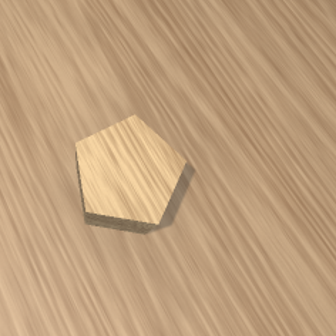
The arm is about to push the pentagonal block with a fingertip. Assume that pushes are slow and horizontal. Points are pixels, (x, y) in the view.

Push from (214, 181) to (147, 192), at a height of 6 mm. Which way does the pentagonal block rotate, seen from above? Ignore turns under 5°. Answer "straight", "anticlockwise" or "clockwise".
straight
